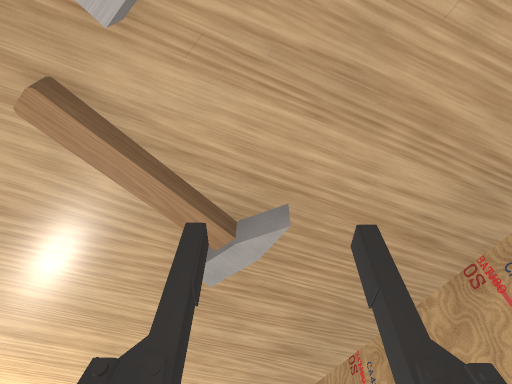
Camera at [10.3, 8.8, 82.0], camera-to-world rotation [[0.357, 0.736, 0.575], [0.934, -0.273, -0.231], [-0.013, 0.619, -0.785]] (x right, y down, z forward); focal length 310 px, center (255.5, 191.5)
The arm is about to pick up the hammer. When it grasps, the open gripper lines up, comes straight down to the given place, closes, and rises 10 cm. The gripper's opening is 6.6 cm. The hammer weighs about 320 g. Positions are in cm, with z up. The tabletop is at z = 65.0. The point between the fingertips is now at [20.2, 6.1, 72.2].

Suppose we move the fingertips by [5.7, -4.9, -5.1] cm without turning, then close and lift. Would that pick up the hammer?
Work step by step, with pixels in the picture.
Open fingertips: [191, 251] and [282, 252]
Their height above the table: 2.0 cm
Way in: clear.
The fingers overlap it by 0.3 cm from their tips.
Width at the pads: 4.2 cm
Once gripped, the pads press on it about 5° from head-on.
Weight: about 320 g
Center of mass: [226, 242], 1.1 cm horizontally from the middle of where it's gripped
The pads can hold that.
Answer: Yes.

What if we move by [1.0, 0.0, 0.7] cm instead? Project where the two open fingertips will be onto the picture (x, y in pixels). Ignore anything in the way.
[215, 258] and [360, 260]

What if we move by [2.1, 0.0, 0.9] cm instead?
[224, 277] and [365, 279]

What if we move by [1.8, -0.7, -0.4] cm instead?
[211, 255] and [343, 257]

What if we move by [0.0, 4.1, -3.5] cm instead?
[288, 165] and [417, 166]
